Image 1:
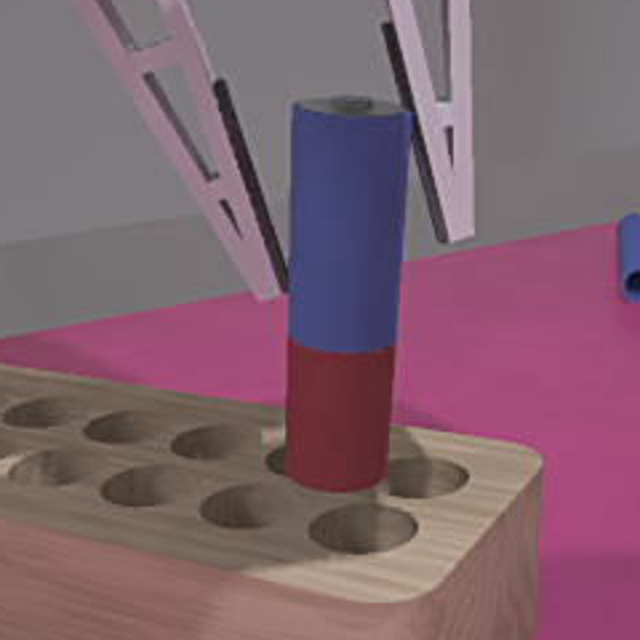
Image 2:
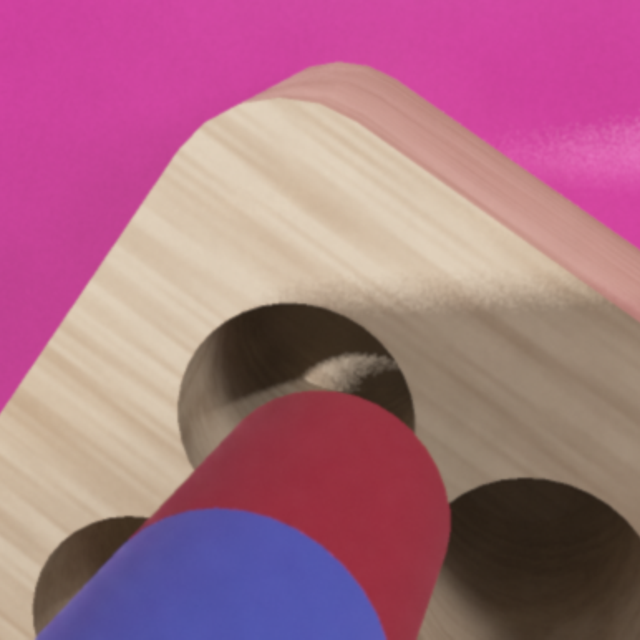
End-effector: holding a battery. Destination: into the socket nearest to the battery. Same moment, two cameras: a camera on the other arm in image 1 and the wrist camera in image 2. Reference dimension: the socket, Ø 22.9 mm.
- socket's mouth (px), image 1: (363, 527)
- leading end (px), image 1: (335, 471)
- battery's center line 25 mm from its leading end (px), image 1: (341, 354)
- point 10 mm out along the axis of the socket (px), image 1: (361, 483)
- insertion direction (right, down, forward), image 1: [0.04, 0.88, 0.48]
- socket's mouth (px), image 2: (294, 419)
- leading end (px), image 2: (328, 508)
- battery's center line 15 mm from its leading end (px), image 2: (286, 577)
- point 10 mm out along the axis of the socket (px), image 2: (276, 457)
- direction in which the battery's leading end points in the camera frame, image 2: [0.30, -0.10, 0.95]
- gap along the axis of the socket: 12 mm
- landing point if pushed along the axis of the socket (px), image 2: (344, 459)
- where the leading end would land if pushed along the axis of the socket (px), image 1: (338, 522)

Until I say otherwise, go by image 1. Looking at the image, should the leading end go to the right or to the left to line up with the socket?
right

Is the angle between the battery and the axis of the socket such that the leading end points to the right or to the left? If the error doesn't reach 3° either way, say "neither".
left

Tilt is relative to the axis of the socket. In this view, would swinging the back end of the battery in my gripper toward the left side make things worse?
No

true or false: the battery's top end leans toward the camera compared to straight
true

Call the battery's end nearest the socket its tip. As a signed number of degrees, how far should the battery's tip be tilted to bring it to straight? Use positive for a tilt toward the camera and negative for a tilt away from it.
+1.7°

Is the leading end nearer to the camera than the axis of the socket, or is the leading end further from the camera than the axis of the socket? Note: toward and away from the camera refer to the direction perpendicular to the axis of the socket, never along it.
further
